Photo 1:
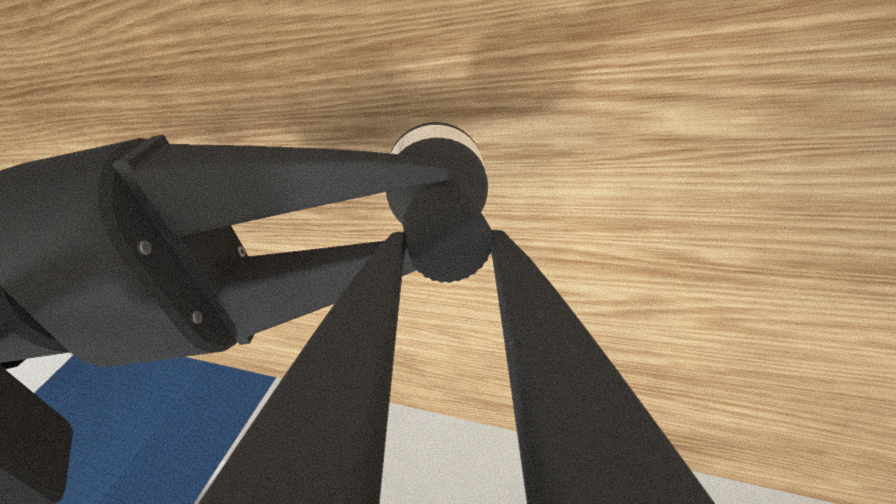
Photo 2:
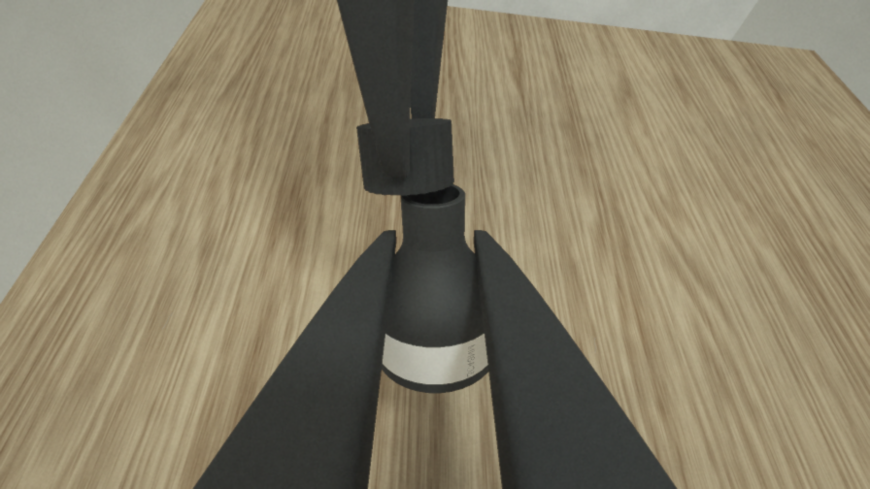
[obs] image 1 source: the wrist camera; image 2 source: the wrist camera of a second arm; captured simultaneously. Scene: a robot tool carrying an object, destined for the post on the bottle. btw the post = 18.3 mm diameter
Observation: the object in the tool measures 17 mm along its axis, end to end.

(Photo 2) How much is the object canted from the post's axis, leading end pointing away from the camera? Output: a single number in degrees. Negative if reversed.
-9
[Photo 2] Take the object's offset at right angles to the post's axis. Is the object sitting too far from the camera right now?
Yes
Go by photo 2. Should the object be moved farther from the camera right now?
No
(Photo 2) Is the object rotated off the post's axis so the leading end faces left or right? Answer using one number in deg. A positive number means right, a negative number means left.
2
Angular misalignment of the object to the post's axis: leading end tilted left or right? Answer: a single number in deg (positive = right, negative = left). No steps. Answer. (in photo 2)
2
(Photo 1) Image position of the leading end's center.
x=441, y=222
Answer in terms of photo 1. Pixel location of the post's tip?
x=440, y=236
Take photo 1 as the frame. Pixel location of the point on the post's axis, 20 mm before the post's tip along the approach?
x=443, y=271
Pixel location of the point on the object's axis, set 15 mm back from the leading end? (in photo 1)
x=450, y=244
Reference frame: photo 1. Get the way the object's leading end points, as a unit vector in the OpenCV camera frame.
[-0.19, -0.49, 0.85]
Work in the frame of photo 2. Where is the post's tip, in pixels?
x=432, y=193
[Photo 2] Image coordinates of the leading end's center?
x=409, y=184
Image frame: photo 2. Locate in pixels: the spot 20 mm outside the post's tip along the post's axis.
x=431, y=121
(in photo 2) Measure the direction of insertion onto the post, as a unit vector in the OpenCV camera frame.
[0.02, 0.87, 0.50]
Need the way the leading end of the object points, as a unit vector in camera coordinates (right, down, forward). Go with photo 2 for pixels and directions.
[0.06, 0.93, 0.36]
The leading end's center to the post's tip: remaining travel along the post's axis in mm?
2.2 mm
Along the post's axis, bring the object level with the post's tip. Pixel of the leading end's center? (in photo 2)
x=409, y=191
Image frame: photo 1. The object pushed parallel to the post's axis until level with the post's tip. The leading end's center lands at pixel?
x=441, y=219
